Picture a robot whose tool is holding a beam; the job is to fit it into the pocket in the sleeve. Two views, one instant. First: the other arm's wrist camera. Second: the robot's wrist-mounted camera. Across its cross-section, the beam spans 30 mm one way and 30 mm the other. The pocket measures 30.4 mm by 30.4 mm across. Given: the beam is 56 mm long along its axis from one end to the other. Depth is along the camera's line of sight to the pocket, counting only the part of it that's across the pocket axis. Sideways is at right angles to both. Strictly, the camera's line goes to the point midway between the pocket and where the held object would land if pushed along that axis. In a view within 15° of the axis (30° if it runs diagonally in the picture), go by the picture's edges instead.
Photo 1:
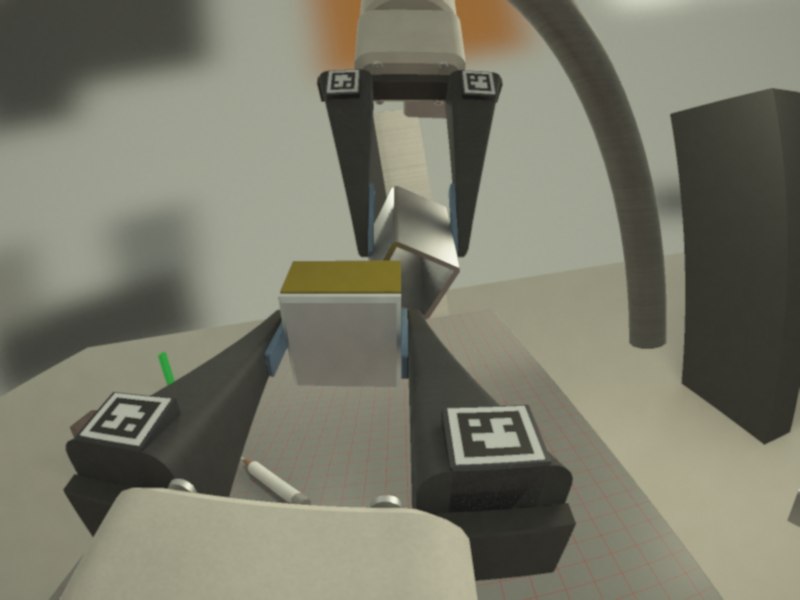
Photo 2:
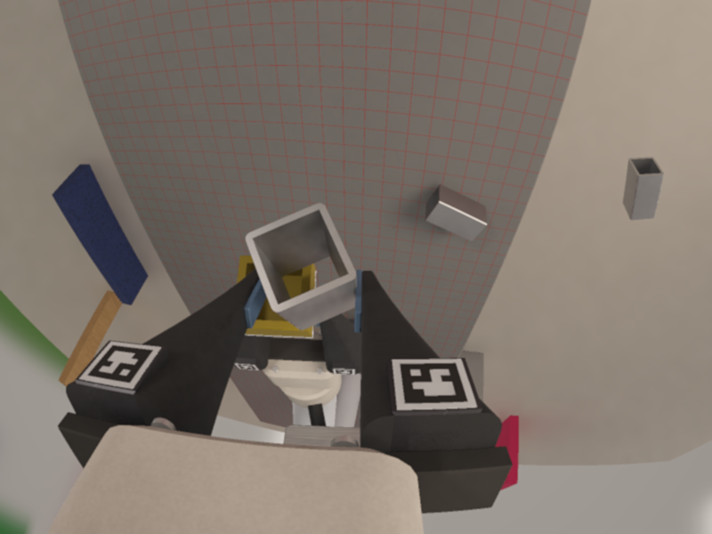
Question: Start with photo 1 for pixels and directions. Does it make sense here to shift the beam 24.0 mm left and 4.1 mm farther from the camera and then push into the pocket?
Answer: Not yet. Tilt the beam's rear end 4 deg farther from the camera, pivoting on its tip. Roll it 25 deg clockwise, as seen from its rear end. Then make that move, and slide it straight in.

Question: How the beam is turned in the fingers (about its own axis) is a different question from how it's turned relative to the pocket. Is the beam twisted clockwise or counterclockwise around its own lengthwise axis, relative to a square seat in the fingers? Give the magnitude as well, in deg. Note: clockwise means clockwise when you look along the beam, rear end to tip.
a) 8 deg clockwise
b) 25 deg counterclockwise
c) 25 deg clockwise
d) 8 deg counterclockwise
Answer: b
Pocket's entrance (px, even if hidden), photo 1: (349, 305)
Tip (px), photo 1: (411, 283)
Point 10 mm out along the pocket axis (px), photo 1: (351, 291)
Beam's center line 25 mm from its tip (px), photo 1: (410, 251)
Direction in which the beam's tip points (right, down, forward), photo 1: [0.00, 0.61, -0.80]
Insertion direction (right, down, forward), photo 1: [0.00, 0.55, -0.84]
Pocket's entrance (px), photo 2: (271, 291)
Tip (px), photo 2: (316, 290)
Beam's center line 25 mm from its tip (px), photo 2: (309, 277)
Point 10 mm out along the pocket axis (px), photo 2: (267, 285)
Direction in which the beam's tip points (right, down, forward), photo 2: [0.01, 0.27, 0.96]
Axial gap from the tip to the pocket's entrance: 12.7 mm
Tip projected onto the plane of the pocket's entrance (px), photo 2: (318, 297)
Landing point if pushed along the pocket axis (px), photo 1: (412, 300)

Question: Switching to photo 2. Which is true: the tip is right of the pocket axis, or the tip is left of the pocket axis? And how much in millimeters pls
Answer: 19.3 mm right

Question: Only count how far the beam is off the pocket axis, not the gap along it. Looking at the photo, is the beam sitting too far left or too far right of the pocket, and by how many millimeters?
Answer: Too far right, 19.3 mm
